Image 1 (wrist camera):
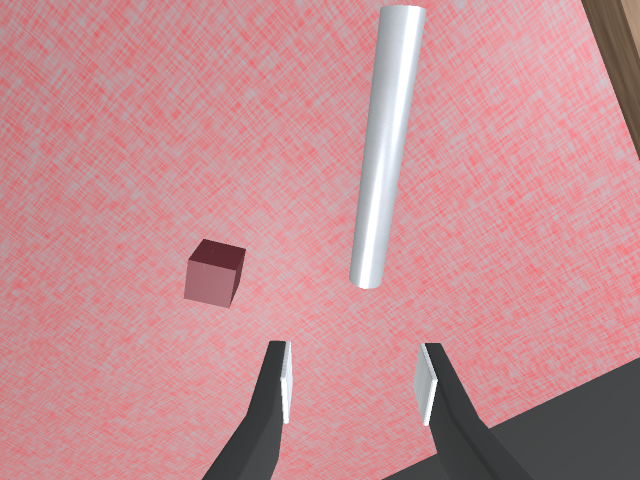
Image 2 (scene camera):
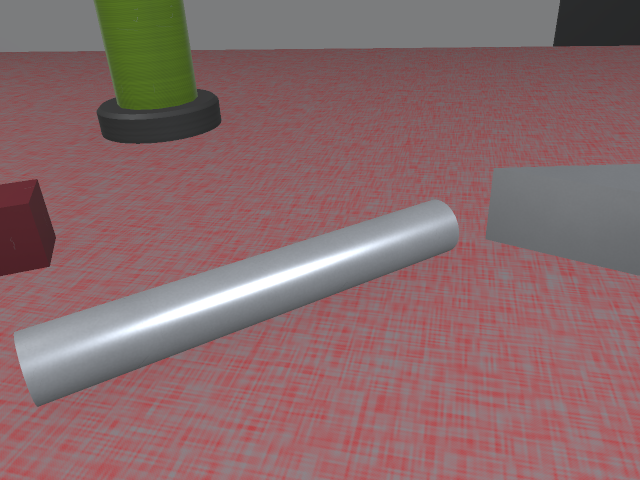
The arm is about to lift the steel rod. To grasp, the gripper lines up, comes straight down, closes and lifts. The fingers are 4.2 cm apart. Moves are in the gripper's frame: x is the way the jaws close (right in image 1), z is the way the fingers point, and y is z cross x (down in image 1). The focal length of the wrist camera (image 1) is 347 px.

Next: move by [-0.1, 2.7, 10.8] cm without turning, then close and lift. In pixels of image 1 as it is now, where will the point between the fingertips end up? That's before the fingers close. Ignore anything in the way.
[338, 269]

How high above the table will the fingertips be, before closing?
1.1 cm

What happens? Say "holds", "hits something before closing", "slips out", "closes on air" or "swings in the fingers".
hits something before closing

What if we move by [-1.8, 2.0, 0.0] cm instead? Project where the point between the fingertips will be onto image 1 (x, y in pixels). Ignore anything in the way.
[301, 405]

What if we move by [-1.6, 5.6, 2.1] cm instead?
[311, 419]

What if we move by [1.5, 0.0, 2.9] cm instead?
[385, 311]

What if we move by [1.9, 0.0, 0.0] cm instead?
[409, 365]
